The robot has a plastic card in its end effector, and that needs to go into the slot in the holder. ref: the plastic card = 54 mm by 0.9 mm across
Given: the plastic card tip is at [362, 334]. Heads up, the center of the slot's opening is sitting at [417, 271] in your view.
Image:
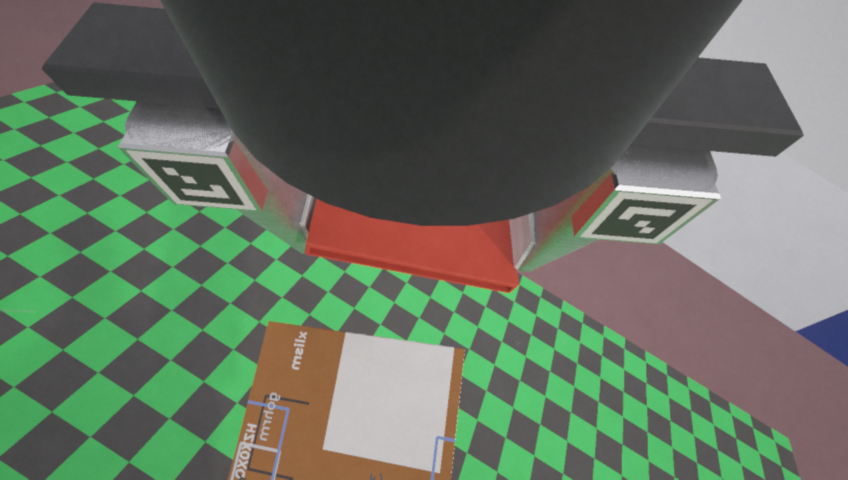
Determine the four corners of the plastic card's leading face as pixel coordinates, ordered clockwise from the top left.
[273, 321], [459, 348], [459, 348], [274, 321]
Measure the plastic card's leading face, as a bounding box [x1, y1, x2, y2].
[273, 321, 459, 348]
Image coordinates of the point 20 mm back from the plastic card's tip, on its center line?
[347, 416]
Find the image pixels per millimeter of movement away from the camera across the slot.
2.0
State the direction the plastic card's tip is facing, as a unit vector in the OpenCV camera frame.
[0.14, -0.95, 0.28]
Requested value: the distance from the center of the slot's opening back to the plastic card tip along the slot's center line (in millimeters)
14
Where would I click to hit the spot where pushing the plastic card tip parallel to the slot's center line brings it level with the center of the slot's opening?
[367, 288]
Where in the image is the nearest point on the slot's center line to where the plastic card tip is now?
[416, 320]
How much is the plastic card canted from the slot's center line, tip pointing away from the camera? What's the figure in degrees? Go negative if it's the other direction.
-20
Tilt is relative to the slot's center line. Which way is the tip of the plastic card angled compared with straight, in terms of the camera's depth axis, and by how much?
Toward the camera, 20°
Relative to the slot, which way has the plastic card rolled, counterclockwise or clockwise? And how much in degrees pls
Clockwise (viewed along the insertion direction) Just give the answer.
26° counterclockwise
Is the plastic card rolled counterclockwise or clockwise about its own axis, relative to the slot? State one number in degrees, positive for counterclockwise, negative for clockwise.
+26
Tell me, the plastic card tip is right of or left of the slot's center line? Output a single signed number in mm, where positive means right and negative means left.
-13
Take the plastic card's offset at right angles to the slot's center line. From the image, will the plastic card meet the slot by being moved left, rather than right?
No
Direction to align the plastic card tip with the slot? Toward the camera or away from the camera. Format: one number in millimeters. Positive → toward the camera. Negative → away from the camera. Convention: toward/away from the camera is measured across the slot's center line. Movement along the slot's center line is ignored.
+11
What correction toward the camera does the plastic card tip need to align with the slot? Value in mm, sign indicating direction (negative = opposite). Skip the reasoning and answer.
+11
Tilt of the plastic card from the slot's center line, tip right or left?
right
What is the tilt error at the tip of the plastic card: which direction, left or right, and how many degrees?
Right, 5°
